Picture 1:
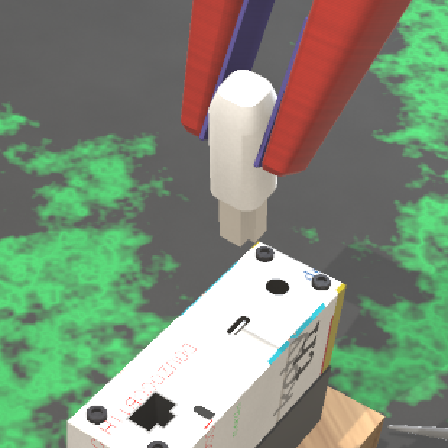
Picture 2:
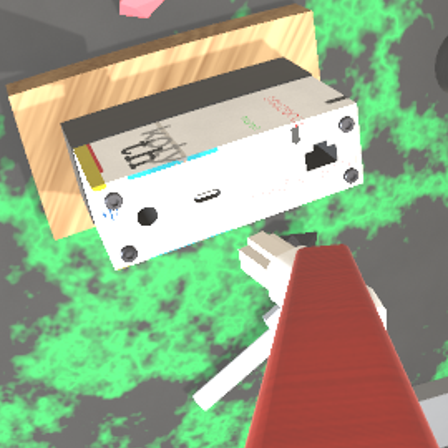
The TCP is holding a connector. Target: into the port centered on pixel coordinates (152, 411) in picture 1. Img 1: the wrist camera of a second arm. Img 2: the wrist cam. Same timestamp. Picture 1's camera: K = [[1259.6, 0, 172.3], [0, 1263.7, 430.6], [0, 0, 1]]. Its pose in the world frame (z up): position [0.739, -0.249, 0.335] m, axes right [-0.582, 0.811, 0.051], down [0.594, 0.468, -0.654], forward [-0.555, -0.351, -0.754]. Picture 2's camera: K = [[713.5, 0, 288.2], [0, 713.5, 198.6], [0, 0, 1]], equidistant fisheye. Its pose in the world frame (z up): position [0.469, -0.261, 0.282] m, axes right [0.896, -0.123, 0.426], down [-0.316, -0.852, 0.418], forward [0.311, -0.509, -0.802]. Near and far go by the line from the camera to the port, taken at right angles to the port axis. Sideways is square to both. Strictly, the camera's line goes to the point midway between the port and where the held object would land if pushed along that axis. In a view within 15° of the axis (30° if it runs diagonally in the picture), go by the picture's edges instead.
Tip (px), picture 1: (243, 227)
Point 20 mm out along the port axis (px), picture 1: (155, 357)
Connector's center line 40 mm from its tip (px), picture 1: (244, 112)
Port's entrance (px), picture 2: (321, 157)
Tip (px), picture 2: (257, 250)
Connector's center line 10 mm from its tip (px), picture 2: (277, 265)
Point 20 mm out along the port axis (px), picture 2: (351, 181)
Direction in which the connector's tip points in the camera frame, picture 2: [-0.58, -0.33, 0.74]
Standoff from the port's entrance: 35.6 mm
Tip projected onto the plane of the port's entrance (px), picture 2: (213, 197)
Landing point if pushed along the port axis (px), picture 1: (231, 327)
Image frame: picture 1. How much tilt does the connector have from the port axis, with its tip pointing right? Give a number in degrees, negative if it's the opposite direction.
4
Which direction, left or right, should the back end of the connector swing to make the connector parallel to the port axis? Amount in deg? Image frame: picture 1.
Right, 4°
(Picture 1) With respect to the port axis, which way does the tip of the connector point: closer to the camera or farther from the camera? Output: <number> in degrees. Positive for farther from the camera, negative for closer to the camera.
10
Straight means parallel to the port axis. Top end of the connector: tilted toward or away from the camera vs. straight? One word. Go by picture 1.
toward
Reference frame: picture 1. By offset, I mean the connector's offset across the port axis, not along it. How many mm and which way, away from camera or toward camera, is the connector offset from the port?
33.9 mm away from the camera.
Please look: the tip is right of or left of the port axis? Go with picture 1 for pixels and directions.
Right
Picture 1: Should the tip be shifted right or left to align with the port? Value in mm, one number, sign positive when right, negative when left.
-19.2
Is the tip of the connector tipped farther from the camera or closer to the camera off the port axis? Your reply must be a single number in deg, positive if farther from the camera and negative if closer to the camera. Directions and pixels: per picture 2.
-5
